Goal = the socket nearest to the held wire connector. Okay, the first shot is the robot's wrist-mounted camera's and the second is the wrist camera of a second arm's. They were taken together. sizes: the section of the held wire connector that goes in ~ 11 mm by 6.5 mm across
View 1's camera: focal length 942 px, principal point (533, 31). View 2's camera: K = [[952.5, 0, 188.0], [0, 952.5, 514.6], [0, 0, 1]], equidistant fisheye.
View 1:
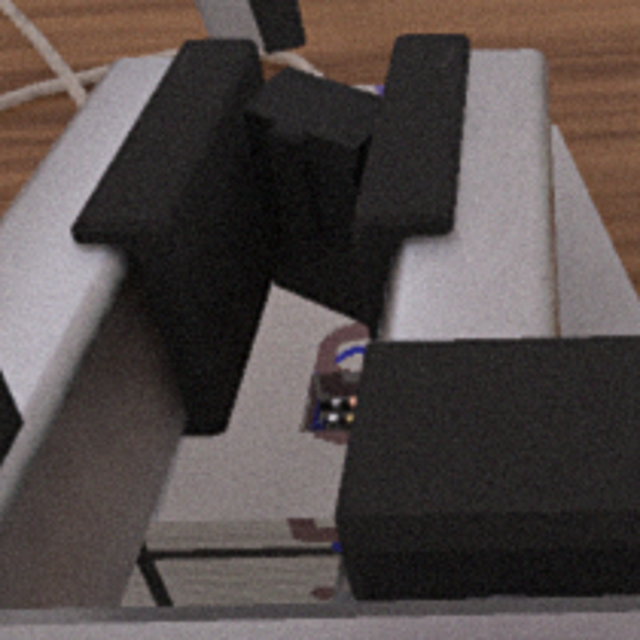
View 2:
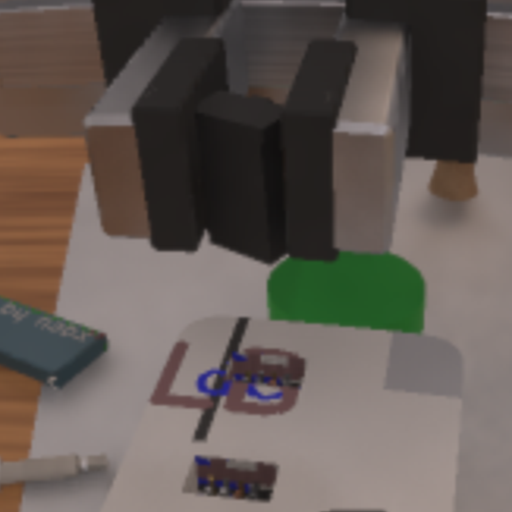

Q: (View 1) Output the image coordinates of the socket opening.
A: (360, 400)
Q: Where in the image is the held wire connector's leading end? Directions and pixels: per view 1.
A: (343, 285)
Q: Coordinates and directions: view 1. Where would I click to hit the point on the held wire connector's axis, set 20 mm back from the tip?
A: (320, 113)
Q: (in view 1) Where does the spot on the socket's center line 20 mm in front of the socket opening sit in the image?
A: (335, 272)
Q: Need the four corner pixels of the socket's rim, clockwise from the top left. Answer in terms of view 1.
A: (312, 373), (417, 370), (411, 429), (299, 432)
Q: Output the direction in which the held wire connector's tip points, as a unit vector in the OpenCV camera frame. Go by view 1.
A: [-0.01, 0.86, 0.51]
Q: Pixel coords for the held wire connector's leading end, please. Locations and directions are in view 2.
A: (254, 245)
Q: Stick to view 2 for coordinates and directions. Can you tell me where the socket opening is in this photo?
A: (265, 369)
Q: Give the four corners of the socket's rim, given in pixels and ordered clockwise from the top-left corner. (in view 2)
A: (232, 351), (308, 358), (300, 388), (222, 380)
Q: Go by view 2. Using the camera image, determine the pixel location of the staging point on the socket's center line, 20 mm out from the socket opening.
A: (260, 254)
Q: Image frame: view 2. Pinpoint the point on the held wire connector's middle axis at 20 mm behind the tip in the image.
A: (241, 114)
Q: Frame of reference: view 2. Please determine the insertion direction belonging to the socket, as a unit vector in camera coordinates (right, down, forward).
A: [0.09, 0.69, 0.72]
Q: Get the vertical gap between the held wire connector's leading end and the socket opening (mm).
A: 20.2 mm
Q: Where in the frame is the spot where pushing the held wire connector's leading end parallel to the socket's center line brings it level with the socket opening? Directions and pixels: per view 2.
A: (260, 361)
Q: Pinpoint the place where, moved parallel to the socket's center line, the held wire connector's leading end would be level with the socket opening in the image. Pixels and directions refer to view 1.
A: (368, 415)
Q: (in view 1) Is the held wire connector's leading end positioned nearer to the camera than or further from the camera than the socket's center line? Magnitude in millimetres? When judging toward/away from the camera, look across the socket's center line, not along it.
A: nearer, 2.2 mm
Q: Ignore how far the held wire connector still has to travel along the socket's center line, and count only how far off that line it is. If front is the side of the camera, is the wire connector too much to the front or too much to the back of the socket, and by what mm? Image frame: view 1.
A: Too much to the front, 2.2 mm.
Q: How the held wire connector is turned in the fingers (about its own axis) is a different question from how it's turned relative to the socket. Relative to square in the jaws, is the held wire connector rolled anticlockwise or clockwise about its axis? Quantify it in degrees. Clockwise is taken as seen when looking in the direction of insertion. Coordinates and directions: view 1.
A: clockwise, 28°
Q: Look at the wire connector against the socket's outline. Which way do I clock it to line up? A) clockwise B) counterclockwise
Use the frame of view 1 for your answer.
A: B
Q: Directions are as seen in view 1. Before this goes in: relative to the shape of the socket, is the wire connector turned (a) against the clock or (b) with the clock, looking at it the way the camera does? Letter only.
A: b
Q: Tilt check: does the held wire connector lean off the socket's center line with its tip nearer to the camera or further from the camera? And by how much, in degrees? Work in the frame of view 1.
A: nearer, 2°
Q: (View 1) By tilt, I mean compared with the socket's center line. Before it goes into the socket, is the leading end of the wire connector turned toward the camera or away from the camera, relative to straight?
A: toward
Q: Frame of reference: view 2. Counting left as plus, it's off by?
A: 0.7 mm
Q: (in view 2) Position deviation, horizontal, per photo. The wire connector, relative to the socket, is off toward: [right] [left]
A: Left
